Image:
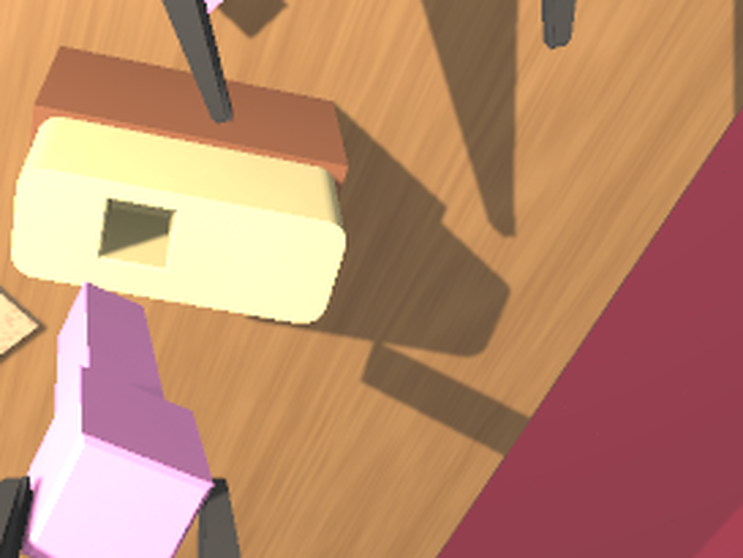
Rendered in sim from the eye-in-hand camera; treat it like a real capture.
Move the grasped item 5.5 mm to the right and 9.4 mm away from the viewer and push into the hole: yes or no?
No. That move goes the wrong way. Tilt the grasped item's tail end 5.2° to the left and 17.4° away from the viewer, pivoting on its leading end. Roll it 16.9° anticlockwise, as seen from its tail end. Move the grasped item 5.5 mm to the right and 9.4 mm toward the viewer. Then guide it straight in.
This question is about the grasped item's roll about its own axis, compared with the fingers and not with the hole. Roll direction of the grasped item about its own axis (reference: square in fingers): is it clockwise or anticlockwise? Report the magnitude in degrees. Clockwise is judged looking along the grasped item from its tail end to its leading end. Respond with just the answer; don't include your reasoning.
Clockwise, 27.5°
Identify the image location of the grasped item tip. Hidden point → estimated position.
(101, 321)
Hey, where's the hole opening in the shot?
(137, 235)
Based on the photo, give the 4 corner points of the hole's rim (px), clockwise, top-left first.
(108, 200), (176, 212), (165, 269), (100, 258)
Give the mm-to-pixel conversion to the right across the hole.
3.6
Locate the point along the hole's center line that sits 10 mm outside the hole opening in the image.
(134, 254)
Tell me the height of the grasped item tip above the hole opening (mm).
30.3 mm
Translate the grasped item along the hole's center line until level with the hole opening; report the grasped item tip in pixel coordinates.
(113, 260)
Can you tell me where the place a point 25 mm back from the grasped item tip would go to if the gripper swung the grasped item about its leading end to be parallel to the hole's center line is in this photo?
(89, 380)
